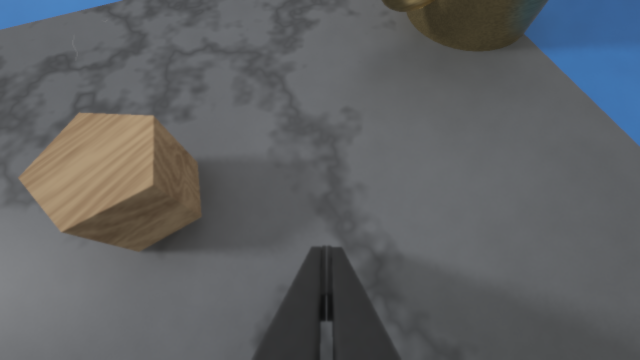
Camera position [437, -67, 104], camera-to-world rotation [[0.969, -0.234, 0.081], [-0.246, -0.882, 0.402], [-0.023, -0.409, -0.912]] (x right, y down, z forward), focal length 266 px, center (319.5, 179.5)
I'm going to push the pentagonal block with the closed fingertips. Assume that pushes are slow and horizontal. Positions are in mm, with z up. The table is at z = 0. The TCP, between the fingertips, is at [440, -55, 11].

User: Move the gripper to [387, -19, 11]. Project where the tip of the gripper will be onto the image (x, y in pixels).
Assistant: [165, 197]

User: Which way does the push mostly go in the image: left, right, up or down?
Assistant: left

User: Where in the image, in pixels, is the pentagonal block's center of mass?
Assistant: [130, 182]

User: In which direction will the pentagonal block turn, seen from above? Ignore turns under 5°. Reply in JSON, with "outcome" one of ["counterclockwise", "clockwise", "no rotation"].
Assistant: {"outcome": "no rotation"}
